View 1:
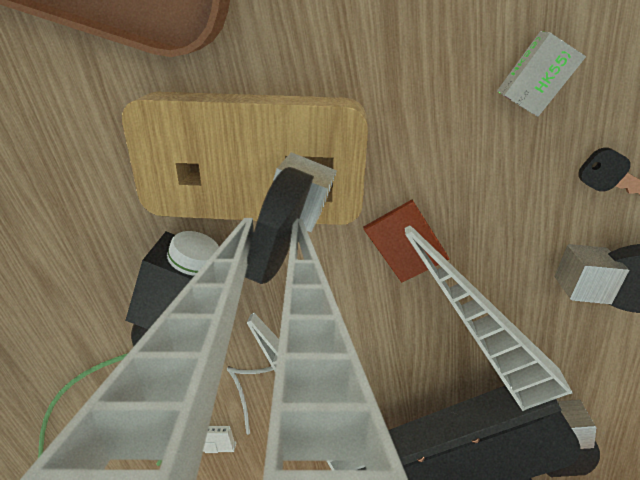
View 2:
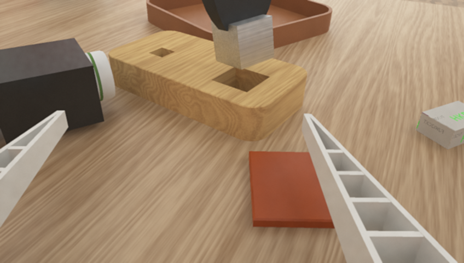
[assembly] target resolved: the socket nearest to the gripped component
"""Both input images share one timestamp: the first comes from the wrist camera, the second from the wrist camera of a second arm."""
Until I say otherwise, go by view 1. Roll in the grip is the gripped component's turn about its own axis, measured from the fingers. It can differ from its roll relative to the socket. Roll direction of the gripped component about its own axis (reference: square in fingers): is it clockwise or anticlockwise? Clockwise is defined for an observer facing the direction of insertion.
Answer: clockwise

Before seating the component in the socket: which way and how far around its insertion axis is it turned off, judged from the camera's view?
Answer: clockwise 17°

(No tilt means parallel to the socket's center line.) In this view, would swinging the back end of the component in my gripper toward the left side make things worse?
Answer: Yes

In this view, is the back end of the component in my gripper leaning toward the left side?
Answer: Yes

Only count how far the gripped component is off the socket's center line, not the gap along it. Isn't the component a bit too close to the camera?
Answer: Yes

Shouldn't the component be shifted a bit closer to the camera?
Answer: No

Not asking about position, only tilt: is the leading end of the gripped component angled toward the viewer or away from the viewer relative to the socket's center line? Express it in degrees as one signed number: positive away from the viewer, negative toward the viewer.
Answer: -2

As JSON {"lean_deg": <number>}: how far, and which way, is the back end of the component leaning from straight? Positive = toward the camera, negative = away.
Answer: {"lean_deg": -2}
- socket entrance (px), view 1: (309, 179)
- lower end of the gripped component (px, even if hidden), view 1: (307, 181)
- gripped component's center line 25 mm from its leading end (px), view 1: (291, 206)
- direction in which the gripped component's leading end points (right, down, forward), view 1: [0.23, -0.49, 0.84]
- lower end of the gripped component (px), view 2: (244, 59)
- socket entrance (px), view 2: (241, 78)
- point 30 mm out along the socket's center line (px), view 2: (243, 19)
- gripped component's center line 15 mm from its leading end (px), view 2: (241, 29)
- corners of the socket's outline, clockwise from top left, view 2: (211, 79), (235, 66), (270, 76), (246, 92)
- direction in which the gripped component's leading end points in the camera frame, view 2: [0.11, 0.87, 0.48]
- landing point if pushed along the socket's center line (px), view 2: (244, 76)
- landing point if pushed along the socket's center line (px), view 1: (309, 174)

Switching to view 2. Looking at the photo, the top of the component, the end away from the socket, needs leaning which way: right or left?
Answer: right

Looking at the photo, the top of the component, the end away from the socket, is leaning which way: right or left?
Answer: left

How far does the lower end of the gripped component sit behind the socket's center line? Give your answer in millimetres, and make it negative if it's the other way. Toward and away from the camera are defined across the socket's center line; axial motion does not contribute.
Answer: 2.1

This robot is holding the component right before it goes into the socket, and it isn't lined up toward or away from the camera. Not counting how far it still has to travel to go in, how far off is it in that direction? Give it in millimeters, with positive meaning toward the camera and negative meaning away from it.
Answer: -2.1 mm
